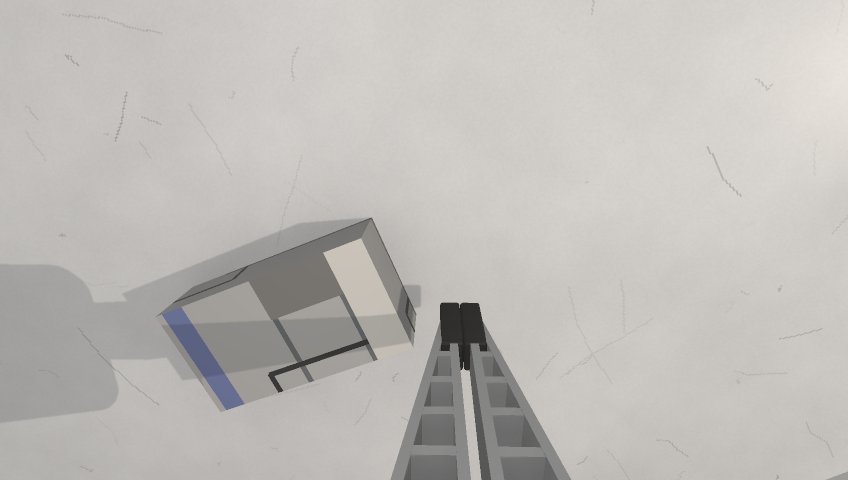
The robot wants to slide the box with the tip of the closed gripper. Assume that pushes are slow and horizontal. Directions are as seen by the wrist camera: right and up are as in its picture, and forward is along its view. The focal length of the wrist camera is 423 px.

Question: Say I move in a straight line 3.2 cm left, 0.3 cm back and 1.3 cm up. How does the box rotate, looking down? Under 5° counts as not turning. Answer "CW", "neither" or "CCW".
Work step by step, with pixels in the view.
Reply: The push goes from (459, 314) to (358, 276).
In the view, it goes mostly left.
The center of mass is at (295, 315). Projected to the push's height, it's at (289, 324).
The push's line passes above the center of mass.
Pushing left, above the center of mass, turns it counterclockwise.
Answer: CCW
